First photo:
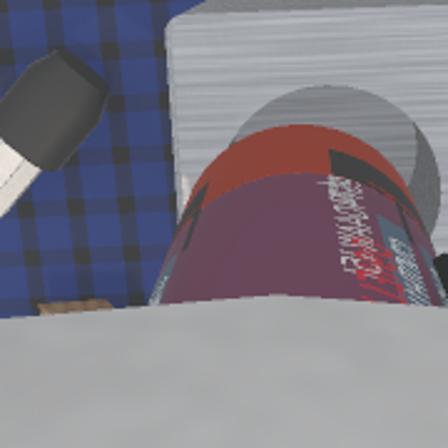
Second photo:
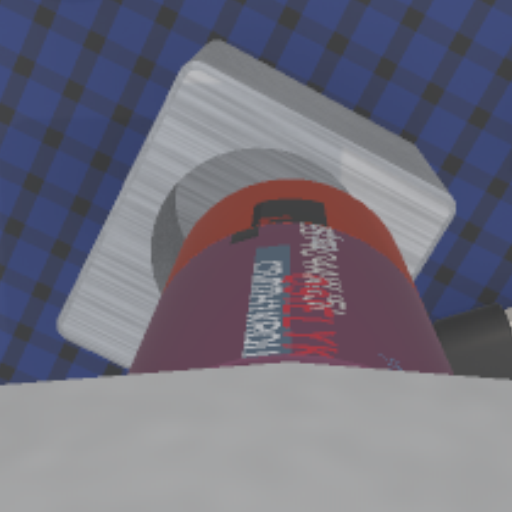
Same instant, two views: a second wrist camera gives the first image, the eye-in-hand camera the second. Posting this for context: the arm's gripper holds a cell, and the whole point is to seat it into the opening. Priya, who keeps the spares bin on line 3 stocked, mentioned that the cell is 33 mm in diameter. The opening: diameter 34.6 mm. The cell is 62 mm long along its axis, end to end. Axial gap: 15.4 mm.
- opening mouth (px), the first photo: (328, 195)
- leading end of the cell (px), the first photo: (300, 239)
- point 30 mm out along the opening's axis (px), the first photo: (333, 262)
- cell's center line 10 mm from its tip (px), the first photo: (300, 266)
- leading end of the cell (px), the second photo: (289, 293)
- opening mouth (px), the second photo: (259, 255)
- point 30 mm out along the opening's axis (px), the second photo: (252, 331)
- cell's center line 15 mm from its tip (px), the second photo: (289, 332)
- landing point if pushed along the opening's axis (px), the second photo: (289, 258)
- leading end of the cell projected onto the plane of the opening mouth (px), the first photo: (301, 208)
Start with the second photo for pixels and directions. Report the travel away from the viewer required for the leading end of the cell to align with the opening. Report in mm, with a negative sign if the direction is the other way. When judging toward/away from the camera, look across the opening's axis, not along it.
-0.2
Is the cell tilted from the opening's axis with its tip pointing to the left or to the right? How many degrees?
0 deg
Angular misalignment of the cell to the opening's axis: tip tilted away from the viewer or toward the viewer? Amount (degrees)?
away, 2 deg
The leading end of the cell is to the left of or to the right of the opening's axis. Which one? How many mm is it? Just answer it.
right, 4.7 mm
